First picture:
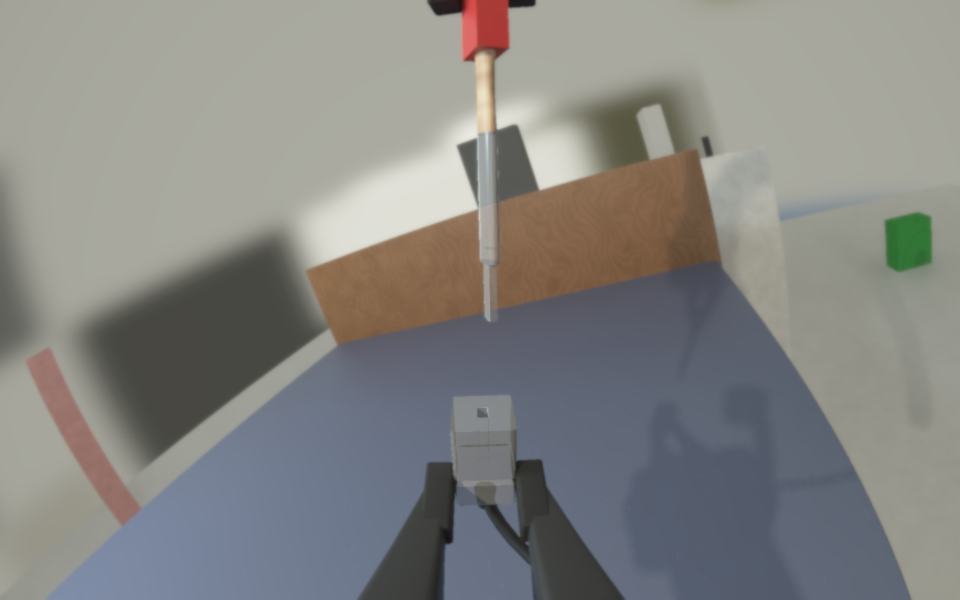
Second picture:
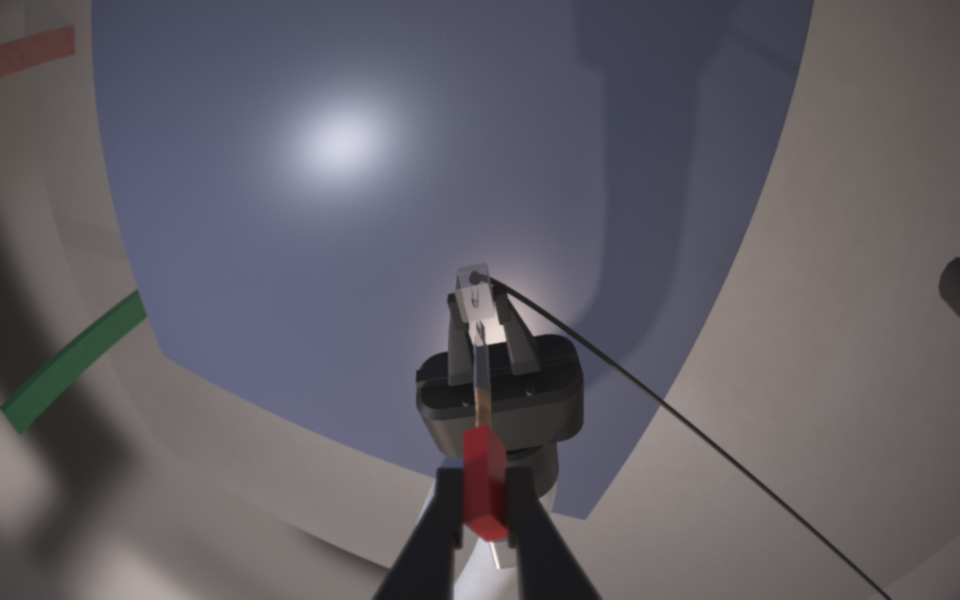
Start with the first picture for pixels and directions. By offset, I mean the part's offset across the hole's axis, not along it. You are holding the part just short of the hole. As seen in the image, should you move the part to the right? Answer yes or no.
No
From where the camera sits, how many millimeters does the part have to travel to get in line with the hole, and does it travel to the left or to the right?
2.5 mm, to the left
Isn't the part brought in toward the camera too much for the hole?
No
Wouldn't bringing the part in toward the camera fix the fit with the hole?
Yes
